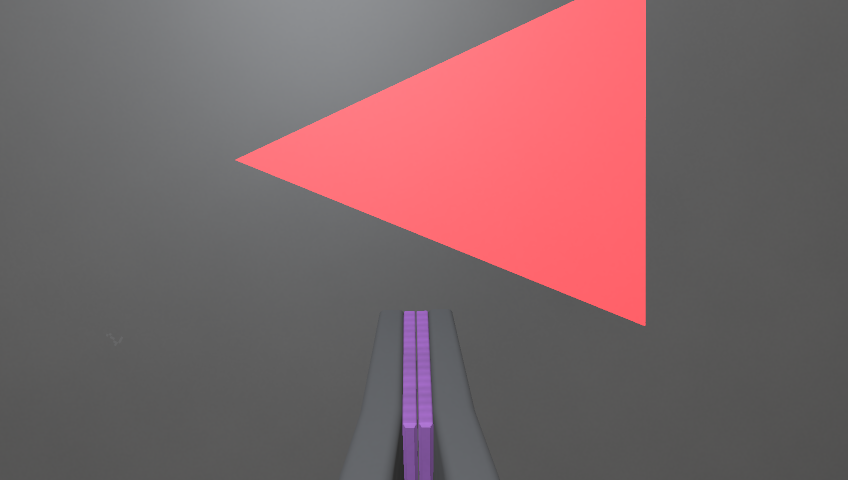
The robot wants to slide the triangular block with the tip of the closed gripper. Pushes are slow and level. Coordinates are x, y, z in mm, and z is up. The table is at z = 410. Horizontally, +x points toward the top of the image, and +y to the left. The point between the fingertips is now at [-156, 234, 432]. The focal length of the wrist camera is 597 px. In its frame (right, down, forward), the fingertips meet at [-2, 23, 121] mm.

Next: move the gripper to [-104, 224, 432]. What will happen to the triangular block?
It slides, and turns clockwise by about 35° (seen from above).

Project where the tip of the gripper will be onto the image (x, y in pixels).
[467, 94]

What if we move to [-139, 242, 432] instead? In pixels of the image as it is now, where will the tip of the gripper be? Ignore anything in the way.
[374, 273]
